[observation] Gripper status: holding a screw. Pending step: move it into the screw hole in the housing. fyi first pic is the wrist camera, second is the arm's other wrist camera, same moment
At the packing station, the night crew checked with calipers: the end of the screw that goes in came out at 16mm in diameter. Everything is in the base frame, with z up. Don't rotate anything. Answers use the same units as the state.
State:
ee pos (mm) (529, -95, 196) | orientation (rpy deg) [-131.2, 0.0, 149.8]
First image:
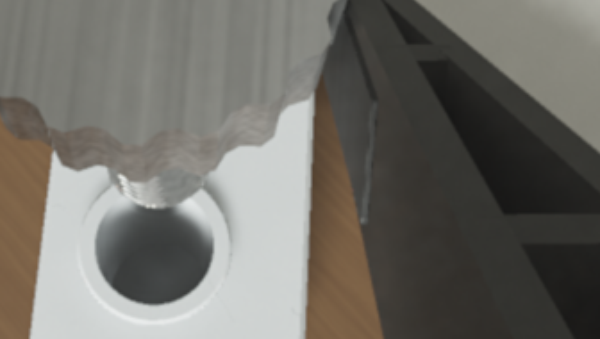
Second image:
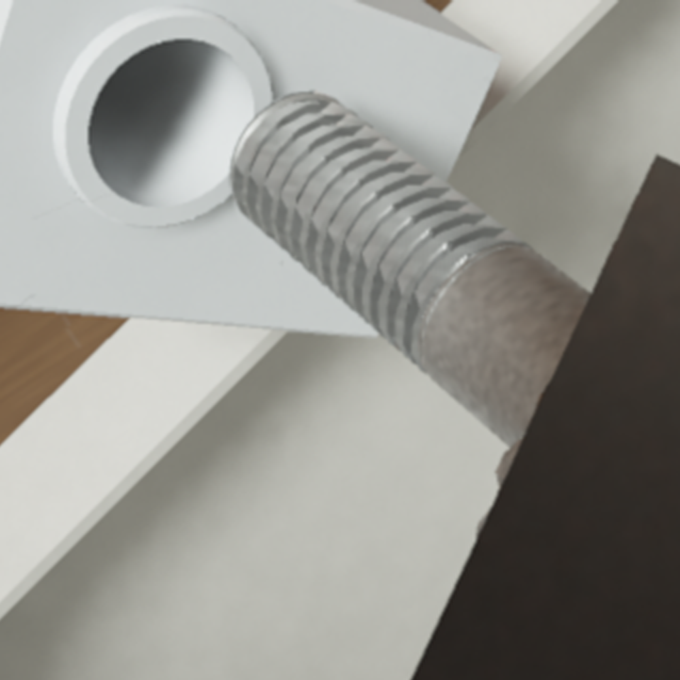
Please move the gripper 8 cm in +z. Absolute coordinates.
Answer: (529, -95, 276)

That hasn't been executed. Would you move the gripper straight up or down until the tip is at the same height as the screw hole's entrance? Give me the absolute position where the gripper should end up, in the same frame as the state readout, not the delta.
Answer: (529, -95, 193)
